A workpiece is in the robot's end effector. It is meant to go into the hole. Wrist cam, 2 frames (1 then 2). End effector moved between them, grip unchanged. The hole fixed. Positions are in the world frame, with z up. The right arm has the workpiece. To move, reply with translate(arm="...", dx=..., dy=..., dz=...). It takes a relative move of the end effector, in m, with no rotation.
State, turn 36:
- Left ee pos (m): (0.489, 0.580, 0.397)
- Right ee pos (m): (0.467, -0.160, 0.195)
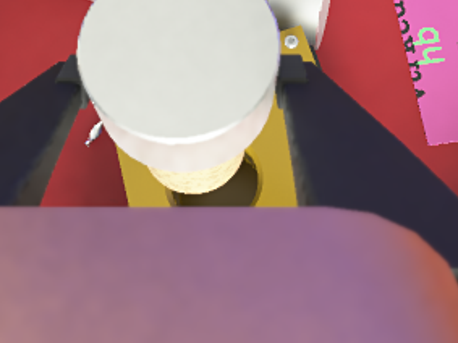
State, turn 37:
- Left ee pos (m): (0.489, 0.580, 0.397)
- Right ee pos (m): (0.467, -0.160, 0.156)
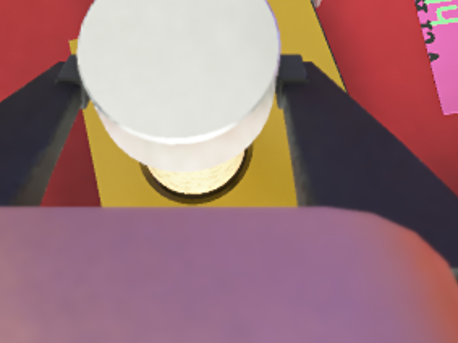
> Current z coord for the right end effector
0.156
